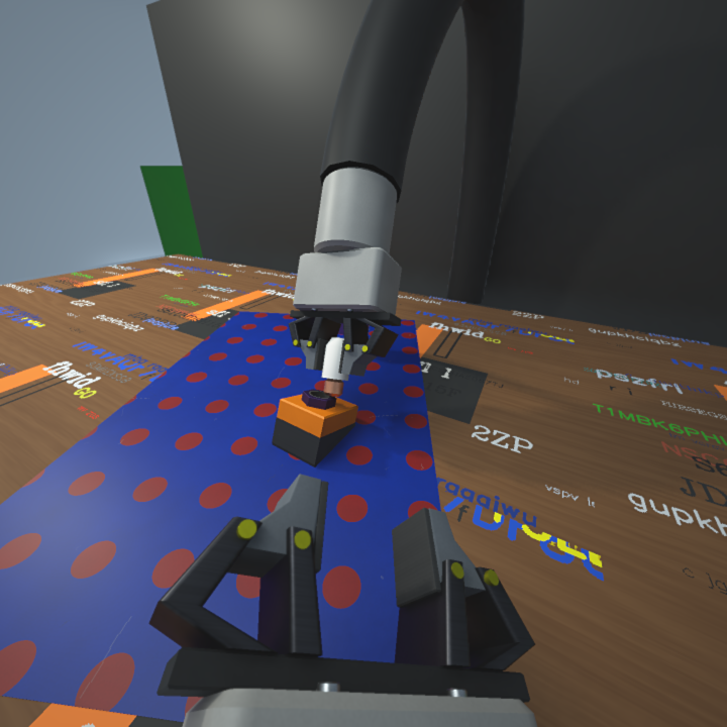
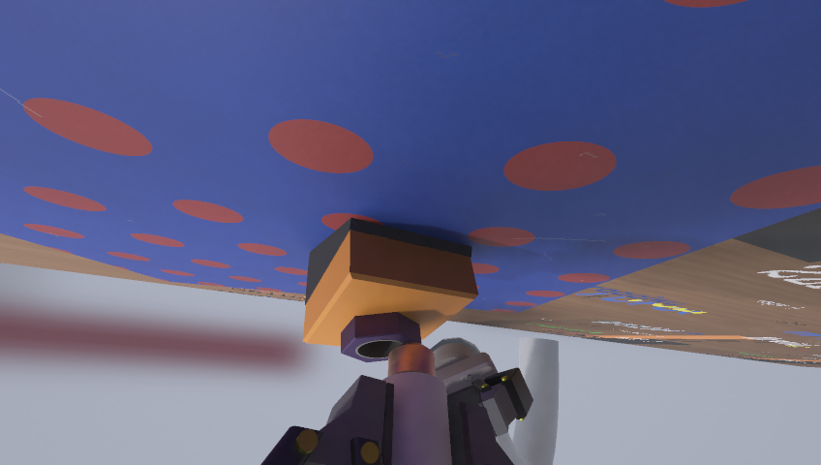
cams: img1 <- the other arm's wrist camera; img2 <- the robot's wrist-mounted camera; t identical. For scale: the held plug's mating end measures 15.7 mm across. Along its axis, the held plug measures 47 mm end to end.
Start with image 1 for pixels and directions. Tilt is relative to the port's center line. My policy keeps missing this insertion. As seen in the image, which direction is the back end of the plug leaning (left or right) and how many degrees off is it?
Left, 4 degrees
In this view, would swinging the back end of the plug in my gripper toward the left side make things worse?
Yes
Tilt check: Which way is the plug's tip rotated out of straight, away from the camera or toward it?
The tip is rotated 13° toward the camera.
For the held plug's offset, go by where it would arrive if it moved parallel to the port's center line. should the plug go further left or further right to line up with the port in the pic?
further left
